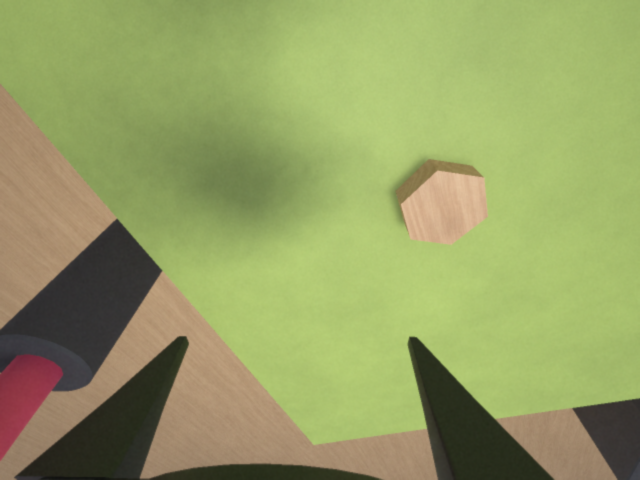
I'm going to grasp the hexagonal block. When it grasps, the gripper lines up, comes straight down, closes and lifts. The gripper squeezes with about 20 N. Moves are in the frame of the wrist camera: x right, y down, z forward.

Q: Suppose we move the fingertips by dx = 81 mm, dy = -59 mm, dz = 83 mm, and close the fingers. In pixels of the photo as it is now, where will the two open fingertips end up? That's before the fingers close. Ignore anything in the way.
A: (375, 201) and (501, 200)

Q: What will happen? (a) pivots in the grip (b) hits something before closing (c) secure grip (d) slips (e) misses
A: c

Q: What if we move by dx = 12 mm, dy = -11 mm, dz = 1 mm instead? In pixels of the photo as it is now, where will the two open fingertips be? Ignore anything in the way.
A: (222, 308) and (441, 308)
